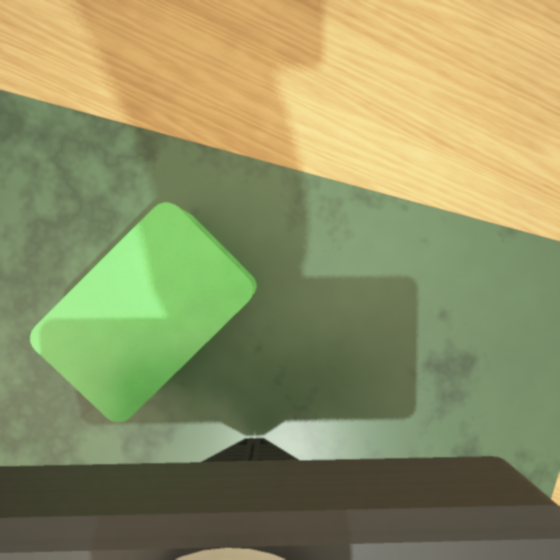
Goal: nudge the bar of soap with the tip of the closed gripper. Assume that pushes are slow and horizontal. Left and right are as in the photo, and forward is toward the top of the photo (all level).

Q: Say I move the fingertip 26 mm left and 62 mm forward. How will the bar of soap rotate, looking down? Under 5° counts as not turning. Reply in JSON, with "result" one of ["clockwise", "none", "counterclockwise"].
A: {"result": "counterclockwise"}

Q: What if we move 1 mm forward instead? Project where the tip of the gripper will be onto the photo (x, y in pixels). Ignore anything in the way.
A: (254, 441)
